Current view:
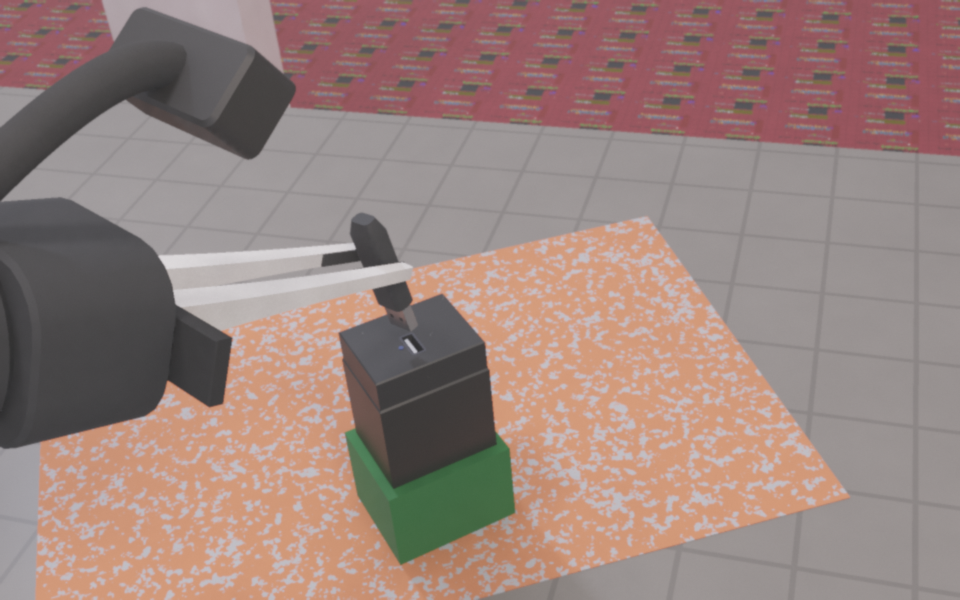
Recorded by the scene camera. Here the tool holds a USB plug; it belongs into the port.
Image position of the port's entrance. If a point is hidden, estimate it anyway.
x=412, y=343

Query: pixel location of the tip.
x=404, y=324

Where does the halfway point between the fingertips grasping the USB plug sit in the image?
x=387, y=260

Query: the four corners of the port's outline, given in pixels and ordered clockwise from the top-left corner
x=401, y=337, x=411, y=333, x=424, y=349, x=413, y=354

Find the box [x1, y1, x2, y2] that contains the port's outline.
[401, 333, 424, 354]

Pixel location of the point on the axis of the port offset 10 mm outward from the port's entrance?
x=409, y=324

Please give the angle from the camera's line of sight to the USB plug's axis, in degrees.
53 deg

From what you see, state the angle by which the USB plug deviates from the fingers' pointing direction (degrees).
59 deg

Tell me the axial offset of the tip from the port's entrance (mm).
12.2 mm

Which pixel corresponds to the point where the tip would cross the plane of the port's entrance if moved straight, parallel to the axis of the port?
x=407, y=348

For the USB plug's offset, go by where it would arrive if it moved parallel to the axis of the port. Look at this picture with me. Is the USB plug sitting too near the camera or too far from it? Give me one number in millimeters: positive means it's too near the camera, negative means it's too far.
+2.2 mm

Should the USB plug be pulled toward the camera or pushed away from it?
pushed

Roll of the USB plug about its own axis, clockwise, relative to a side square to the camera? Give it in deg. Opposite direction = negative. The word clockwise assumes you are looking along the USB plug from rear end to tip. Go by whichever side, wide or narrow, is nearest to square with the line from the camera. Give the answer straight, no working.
-33

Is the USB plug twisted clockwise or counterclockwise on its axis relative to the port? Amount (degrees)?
counterclockwise, 21 deg

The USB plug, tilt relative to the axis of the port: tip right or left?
right

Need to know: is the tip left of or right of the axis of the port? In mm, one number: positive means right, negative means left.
-2.1
